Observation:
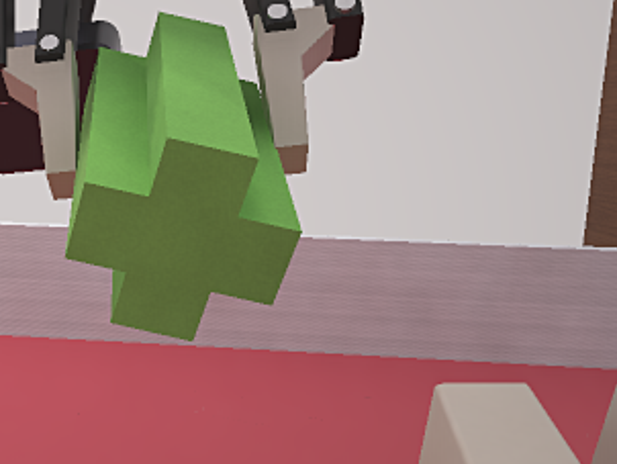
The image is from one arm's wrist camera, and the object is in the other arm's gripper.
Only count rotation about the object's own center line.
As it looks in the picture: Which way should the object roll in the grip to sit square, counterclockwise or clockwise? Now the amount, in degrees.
Counterclockwise, 21 deg
